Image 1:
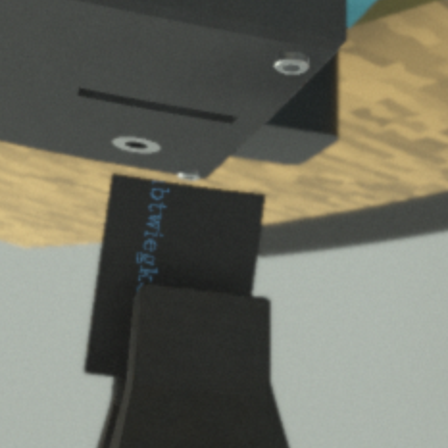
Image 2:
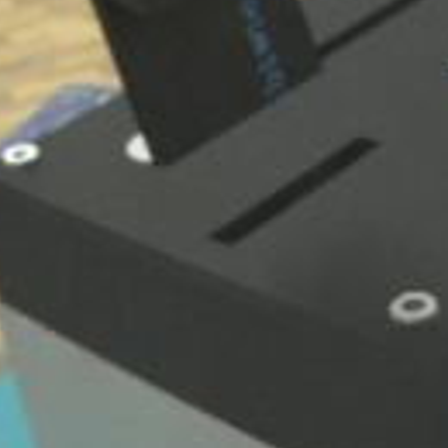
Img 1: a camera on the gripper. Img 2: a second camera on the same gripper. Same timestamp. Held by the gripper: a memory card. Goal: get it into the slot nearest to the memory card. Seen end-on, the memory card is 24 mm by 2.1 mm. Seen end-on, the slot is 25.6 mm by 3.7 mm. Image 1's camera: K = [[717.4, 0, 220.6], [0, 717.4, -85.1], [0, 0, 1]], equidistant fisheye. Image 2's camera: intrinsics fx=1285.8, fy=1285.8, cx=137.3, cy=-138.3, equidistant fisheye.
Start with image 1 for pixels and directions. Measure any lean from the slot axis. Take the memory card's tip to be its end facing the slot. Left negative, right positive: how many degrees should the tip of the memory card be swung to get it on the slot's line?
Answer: -2°
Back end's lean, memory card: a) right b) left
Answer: b
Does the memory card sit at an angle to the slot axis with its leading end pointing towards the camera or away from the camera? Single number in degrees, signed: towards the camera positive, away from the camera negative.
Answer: 15
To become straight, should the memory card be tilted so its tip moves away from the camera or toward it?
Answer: It should be tilted so its tip moves away from the camera.
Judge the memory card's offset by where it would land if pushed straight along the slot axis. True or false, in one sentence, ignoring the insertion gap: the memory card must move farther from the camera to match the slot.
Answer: False, it must not move farther from the camera.
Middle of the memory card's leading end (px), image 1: (189, 184)
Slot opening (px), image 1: (158, 107)
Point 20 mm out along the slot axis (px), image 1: (142, 229)
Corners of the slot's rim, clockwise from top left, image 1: (79, 87), (239, 116), (232, 123), (77, 95)
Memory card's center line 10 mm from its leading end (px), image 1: (180, 247)
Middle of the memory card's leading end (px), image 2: (243, 117)
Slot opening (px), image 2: (299, 188)
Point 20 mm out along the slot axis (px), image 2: (274, 23)
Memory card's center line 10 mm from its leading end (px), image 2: (211, 29)
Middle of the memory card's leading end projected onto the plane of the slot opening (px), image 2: (259, 214)
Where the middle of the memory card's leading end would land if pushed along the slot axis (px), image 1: (196, 114)
